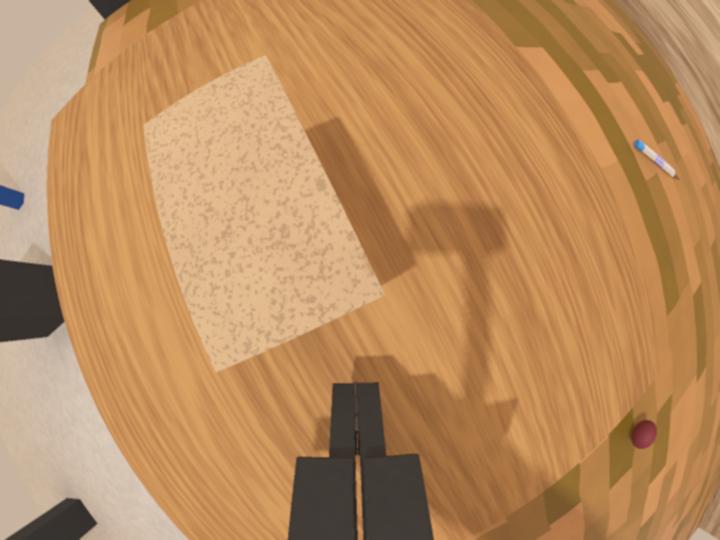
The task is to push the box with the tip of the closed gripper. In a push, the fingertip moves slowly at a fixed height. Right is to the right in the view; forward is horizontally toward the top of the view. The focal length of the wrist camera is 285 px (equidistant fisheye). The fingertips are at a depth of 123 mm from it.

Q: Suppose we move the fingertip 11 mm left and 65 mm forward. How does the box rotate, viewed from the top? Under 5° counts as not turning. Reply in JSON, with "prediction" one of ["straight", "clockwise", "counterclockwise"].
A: {"prediction": "counterclockwise"}
